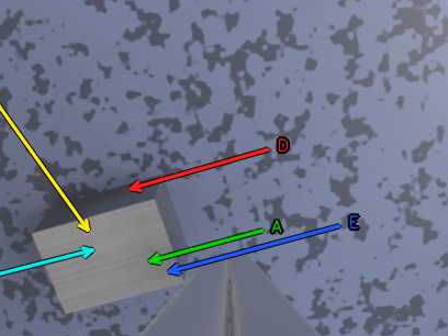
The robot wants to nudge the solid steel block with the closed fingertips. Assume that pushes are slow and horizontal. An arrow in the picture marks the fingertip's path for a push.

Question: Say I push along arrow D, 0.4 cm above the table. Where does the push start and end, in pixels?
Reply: From [267, 149] to [131, 188]

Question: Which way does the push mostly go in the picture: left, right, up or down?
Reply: left

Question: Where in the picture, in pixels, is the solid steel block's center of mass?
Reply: [115, 242]

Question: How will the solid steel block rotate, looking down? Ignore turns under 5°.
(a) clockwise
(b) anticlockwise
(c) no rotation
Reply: b
